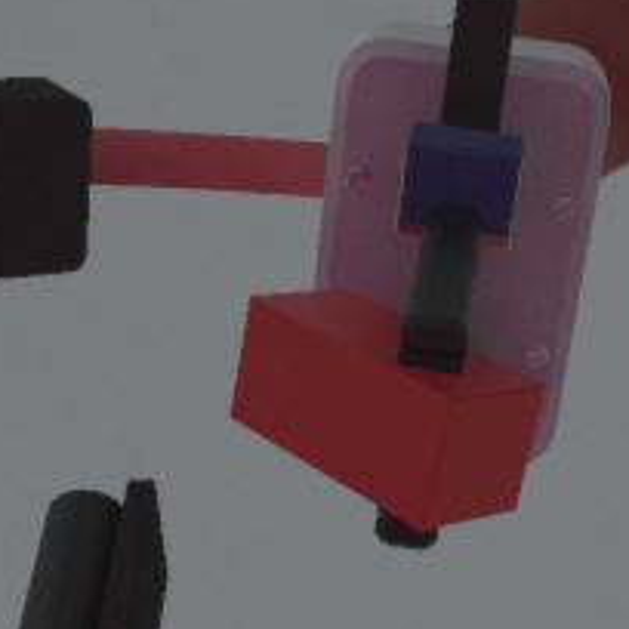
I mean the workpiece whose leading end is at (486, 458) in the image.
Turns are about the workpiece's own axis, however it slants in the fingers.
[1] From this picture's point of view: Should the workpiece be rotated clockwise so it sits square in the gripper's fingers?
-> No

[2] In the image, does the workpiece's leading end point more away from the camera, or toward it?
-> Toward
